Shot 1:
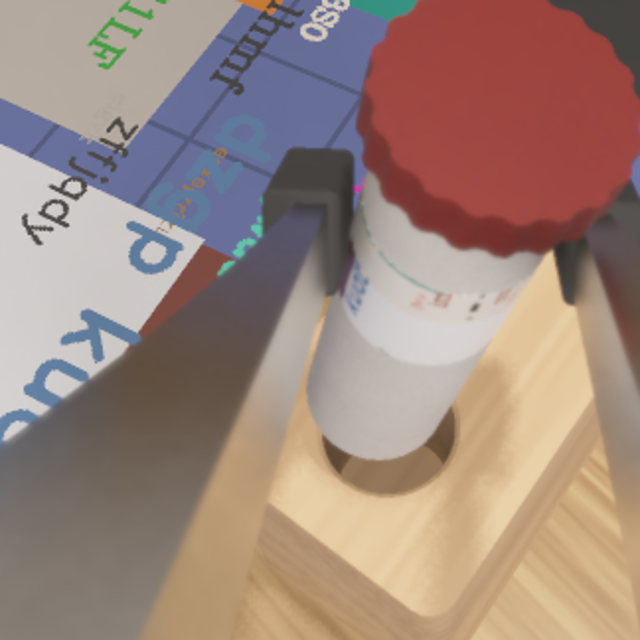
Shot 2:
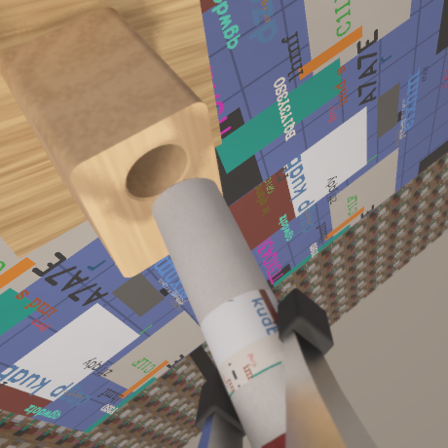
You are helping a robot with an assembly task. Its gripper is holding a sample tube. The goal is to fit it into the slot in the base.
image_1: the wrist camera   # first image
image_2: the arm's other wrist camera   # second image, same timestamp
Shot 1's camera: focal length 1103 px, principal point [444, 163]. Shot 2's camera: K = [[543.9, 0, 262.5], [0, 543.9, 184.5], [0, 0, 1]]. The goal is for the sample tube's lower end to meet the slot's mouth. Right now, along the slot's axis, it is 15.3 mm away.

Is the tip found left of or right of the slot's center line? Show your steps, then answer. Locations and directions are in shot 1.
Tip at [375, 392], slot at [388, 425]
Gap along the axis ≈ 15.3 mm
Pushed straight in, it lands at [379, 425]
Its miss has a component of 9.5 px left
Scale that way ≈ 5.61 px/mm
Offset = 9.5 / 5.61 = 1.7 mm
So: left

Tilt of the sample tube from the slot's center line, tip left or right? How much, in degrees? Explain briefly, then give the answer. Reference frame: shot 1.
Tip at [375, 392]
50 mm back along its center line: [435, 260]
If it were straight, that would be at [360, 242]
The difference has a component of 72.4 px right
At about 7.72 px/mm, that's 72.4 / 7.72 = 9.4 mm
Its rear end leans asin(9.4 / 50) = 11° that way, so its tip points left
So: left, 11°

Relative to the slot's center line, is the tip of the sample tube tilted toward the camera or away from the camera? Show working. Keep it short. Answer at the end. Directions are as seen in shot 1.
Tip at [375, 392]
50 mm back along its center line: [435, 260]
If it were straight, that would be at [360, 242]
The difference has a component of 20.9 px toward the camera
At about 6.73 px/mm, that's 20.9 / 6.73 = 3.1 mm
Its rear end leans asin(3.1 / 50) = 4° that way, so its tip points away from the camera
So: away
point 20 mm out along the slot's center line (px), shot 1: [385, 381]
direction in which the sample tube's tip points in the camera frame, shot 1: [-0.21, 0.51, 0.83]
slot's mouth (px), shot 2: [158, 173]
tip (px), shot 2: [184, 198]
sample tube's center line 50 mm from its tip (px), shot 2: [247, 331]
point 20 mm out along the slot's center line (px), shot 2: [188, 211]
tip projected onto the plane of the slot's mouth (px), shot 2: [161, 169]
